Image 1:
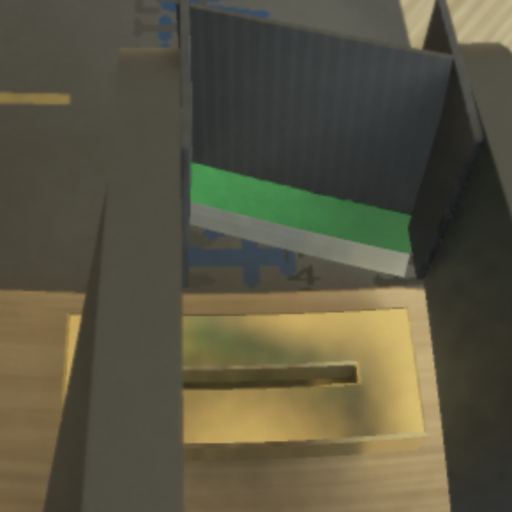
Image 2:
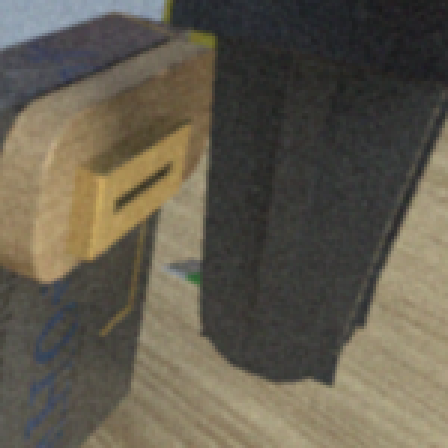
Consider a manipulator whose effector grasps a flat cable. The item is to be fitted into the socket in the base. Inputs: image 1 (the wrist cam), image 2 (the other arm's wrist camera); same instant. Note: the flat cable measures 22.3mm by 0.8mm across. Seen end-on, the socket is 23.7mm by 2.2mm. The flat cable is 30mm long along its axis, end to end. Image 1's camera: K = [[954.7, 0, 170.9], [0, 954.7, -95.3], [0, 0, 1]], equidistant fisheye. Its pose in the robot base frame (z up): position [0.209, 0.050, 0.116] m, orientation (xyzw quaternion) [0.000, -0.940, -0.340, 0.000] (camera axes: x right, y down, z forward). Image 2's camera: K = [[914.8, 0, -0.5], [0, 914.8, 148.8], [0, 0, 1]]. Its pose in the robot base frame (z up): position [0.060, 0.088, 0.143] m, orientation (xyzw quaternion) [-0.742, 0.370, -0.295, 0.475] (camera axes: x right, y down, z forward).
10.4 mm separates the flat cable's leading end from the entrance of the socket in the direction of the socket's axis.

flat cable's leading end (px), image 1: (295, 248)
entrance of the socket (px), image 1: (243, 377)
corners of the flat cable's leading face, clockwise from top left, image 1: (192, 218), (404, 270), (402, 276), (190, 224)
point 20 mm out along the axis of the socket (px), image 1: (257, 291)
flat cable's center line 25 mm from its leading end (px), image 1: (308, 72)
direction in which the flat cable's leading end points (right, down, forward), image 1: [0.05, 0.82, 0.57]
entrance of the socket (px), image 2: (145, 185)
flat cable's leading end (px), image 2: (179, 263)
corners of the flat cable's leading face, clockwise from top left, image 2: (163, 265), (194, 257), (193, 261), (162, 269)
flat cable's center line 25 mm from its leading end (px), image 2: (323, 324)
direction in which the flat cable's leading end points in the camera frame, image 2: [-0.84, -0.34, 0.41]
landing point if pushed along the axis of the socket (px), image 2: (125, 243)
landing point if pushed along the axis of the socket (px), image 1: (285, 294)
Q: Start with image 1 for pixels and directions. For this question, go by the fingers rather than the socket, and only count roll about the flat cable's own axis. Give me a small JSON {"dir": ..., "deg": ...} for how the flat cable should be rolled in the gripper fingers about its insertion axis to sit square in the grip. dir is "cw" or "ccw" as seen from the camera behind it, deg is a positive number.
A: {"dir": "ccw", "deg": 21.0}
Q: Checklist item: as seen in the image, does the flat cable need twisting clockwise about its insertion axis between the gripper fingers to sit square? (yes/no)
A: No
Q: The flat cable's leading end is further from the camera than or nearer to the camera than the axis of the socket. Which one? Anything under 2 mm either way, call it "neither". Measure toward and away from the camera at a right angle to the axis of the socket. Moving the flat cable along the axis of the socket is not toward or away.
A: further
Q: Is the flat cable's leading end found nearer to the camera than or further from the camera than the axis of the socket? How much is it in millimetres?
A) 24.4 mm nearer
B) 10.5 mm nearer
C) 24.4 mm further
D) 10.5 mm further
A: D
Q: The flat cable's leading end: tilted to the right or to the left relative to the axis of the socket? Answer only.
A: right
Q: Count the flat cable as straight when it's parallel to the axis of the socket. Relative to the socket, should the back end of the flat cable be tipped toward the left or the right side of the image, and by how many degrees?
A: Toward the right side, 3.9 degrees
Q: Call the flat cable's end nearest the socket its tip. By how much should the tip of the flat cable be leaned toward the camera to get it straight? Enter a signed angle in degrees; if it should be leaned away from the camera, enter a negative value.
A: -4.3°
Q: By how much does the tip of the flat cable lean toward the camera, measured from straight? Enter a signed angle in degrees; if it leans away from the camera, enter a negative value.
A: 4.3°
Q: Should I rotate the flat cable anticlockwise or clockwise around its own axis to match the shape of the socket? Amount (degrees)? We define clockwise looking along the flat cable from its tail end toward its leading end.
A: anticlockwise, 20.9 deg
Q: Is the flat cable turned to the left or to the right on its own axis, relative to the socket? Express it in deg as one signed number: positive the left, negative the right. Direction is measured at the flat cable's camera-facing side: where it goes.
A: 20.9
